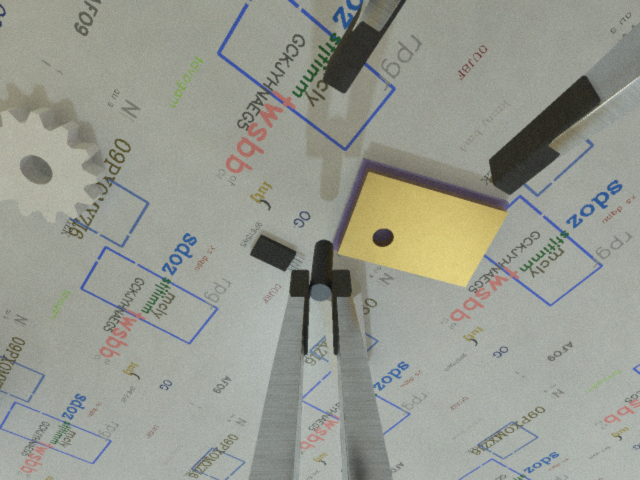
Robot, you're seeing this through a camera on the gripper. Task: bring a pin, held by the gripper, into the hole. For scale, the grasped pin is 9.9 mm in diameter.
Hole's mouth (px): (383, 237)
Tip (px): (324, 247)
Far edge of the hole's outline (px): (384, 246)
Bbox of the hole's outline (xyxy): [372, 228, 393, 247]
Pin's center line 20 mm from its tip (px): (321, 271)
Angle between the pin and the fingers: 5 degrees
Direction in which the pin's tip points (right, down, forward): [0.06, -0.55, 0.84]
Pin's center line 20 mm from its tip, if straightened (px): (324, 269)
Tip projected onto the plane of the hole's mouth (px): (323, 237)
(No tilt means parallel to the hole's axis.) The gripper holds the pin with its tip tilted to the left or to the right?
The tip is tilted to the right.
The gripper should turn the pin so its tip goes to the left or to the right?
So the tip goes to the left.
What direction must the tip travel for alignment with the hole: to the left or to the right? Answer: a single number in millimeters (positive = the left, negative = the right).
-31
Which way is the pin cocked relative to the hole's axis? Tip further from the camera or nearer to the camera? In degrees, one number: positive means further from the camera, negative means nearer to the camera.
-3
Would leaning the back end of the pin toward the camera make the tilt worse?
No
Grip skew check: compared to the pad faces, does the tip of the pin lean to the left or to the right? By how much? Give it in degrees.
3 degrees right
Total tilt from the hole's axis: 5 degrees
